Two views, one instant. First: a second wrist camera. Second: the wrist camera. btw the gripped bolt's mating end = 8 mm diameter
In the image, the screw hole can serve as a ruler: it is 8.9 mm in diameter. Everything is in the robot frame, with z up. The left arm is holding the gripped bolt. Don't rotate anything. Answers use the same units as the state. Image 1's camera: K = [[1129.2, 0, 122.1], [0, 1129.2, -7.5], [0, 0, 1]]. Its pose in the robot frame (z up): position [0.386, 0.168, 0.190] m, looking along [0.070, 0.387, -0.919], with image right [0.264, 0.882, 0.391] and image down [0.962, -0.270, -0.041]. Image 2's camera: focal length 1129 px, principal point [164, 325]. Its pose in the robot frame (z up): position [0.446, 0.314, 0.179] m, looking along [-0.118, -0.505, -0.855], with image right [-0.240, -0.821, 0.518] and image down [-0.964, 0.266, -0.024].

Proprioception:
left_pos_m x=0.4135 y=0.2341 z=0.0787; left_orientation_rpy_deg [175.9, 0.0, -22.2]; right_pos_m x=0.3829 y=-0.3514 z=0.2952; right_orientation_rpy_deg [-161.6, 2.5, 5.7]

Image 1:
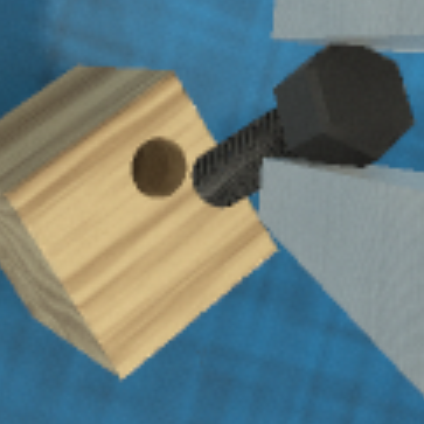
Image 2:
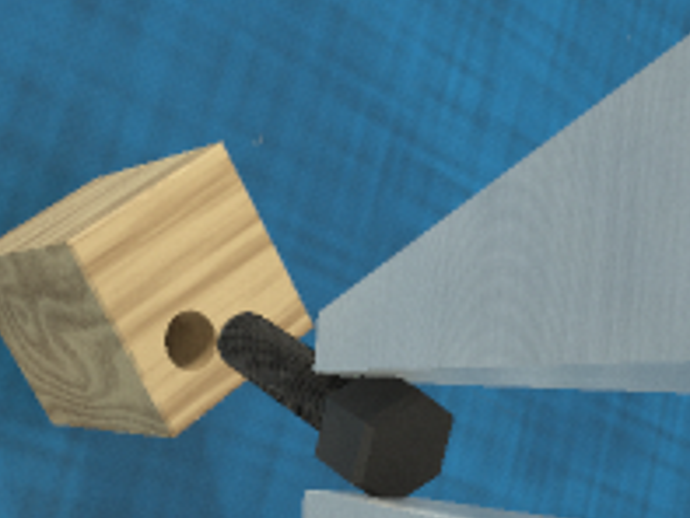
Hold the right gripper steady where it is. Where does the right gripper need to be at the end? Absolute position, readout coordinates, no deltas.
x=0.3829 y=-0.3514 z=0.2952

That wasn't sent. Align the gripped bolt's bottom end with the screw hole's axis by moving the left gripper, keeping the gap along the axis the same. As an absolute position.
x=0.4129 y=0.2327 z=0.0787
